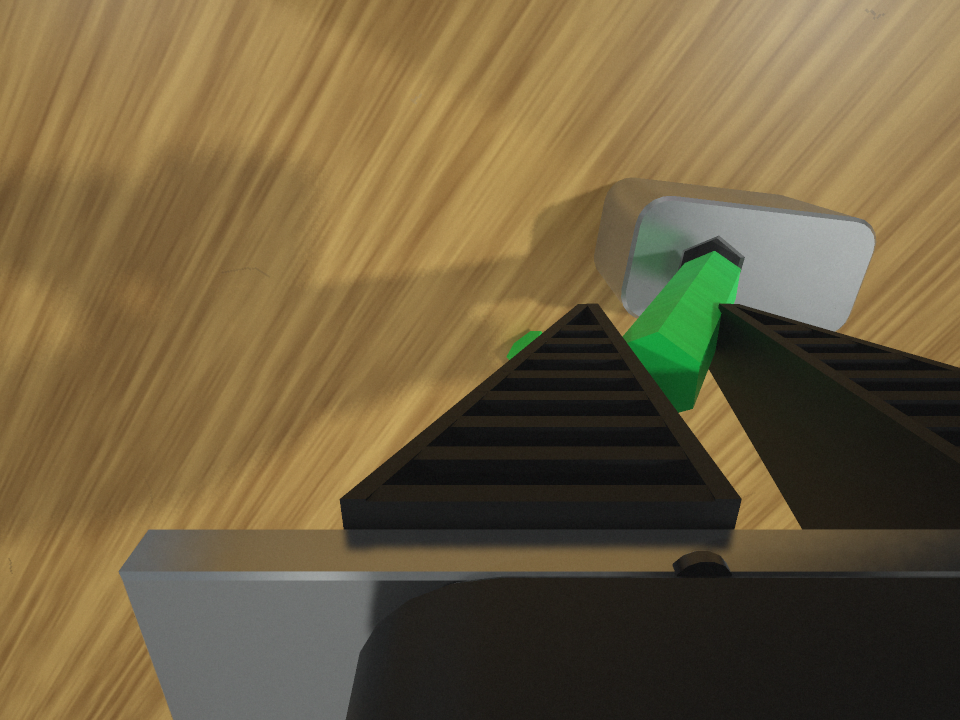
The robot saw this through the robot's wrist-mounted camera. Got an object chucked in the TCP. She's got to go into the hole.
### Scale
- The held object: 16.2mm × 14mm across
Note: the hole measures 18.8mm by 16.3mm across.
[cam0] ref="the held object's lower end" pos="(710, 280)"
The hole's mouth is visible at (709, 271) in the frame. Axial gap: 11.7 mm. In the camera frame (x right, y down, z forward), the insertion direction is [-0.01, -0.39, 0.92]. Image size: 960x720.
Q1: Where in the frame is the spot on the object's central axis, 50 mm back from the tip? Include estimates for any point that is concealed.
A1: (676, 337)
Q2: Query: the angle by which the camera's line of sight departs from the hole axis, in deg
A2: 26°
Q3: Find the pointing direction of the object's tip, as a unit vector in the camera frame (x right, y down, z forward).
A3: [0.45, -0.33, 0.83]
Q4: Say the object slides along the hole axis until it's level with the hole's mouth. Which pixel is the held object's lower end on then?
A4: (695, 269)
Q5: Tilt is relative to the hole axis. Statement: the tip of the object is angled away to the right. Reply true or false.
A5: true
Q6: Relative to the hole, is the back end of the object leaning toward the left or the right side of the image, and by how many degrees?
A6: Toward the left side, 27 degrees
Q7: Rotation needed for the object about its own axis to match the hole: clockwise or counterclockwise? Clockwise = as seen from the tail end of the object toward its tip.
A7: clockwise
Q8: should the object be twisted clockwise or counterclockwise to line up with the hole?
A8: clockwise
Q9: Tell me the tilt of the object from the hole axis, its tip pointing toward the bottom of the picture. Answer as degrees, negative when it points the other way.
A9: 1
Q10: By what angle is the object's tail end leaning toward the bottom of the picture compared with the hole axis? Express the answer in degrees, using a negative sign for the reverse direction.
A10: -1
